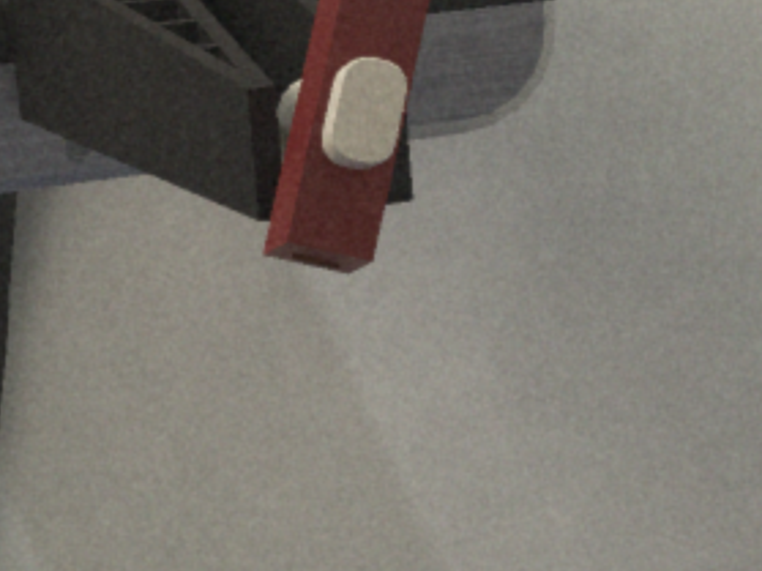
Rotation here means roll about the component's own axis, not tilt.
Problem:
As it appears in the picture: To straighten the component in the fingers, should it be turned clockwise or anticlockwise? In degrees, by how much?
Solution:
Anticlockwise, 20°
